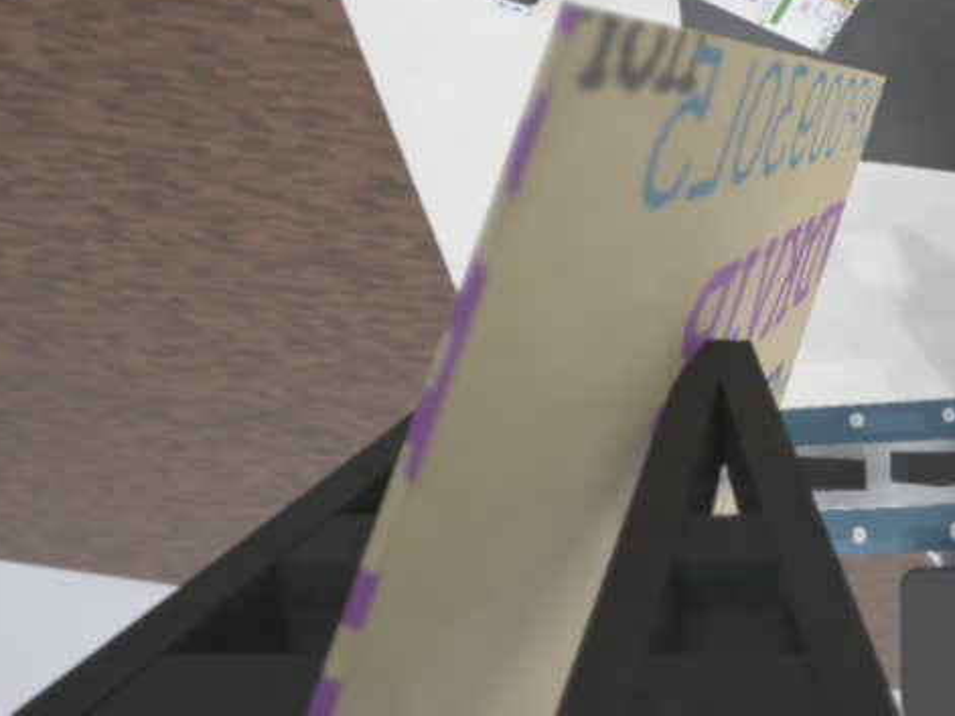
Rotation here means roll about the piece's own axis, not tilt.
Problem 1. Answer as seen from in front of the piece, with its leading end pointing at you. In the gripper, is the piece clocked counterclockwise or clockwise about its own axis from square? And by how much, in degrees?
18° counterclockwise

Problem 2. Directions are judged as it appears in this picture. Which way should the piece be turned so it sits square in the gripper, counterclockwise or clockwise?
Counterclockwise

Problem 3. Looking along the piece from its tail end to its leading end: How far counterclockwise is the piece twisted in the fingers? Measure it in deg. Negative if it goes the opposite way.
-18

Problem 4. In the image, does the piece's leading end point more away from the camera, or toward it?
Away
